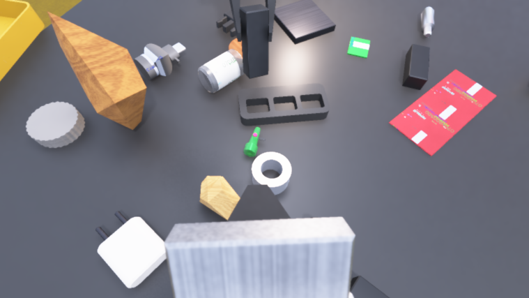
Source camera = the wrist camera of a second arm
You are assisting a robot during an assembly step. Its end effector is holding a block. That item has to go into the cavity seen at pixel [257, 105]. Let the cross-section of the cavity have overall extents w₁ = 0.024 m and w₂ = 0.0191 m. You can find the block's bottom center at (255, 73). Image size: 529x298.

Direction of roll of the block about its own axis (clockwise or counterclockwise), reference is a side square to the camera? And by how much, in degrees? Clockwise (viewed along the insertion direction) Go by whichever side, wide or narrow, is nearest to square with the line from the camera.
Counterclockwise, 23 deg

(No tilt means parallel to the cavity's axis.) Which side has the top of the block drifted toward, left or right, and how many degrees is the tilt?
Left, 2°

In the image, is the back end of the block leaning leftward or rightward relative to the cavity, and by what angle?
Leftward, 2°

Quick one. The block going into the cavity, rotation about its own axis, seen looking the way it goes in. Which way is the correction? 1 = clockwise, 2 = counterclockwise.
1

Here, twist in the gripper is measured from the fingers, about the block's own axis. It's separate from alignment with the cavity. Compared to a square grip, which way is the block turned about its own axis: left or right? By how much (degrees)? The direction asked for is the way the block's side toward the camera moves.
Right, 21 deg

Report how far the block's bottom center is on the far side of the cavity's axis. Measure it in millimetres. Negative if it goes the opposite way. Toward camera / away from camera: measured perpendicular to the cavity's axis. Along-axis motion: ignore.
+17.7

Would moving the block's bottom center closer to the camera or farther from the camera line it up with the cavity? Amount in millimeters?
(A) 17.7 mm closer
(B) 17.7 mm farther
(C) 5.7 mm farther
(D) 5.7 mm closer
A

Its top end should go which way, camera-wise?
Toward the camera.

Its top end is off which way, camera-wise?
Away from the camera.

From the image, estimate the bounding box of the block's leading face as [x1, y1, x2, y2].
[244, 68, 267, 78]

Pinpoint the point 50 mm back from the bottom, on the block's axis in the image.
(254, 15)

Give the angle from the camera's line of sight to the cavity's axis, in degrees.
42 deg

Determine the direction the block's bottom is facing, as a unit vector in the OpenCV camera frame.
[0.02, 0.66, 0.75]

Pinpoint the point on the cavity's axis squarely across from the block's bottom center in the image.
(258, 87)

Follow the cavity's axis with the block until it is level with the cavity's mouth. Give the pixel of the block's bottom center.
(255, 92)
